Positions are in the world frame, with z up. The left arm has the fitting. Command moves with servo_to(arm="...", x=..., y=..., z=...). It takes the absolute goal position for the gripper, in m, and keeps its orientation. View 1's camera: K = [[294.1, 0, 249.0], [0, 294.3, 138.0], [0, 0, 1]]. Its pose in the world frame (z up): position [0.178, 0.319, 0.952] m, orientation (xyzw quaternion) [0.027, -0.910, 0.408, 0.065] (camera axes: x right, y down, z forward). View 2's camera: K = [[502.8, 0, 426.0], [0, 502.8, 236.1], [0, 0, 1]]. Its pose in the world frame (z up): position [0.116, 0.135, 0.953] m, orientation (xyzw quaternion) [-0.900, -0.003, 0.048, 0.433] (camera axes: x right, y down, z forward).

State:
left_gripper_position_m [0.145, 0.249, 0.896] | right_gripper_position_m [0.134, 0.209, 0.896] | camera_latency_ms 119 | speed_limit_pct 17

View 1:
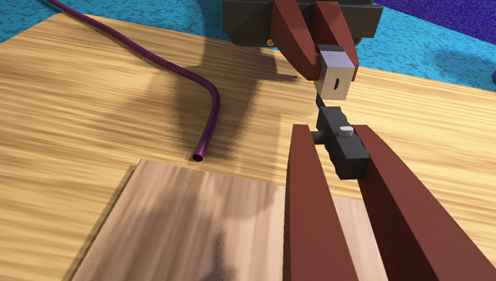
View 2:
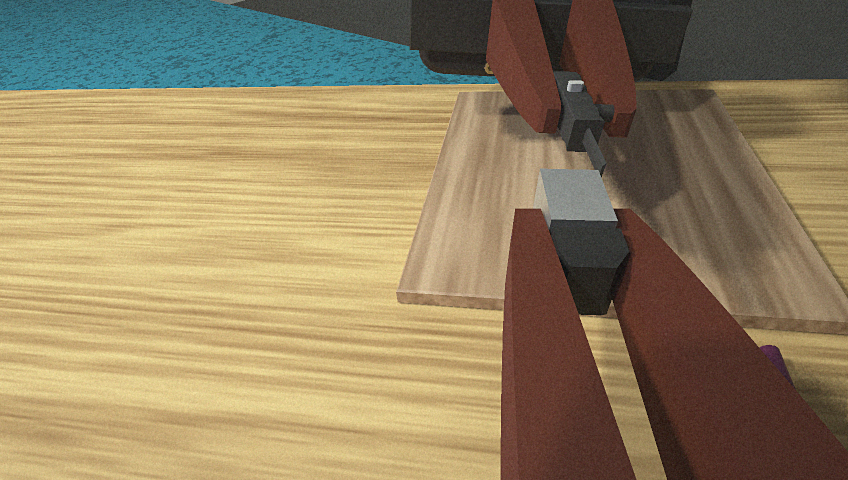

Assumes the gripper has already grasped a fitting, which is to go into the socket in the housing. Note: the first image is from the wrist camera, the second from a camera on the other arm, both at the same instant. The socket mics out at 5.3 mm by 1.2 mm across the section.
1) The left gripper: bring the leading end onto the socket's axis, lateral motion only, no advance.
servo_to(arm="left", x=0.135, y=0.249, z=0.897)
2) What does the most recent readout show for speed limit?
17%
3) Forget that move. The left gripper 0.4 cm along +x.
servo_to(arm="left", x=0.149, y=0.249, z=0.896)
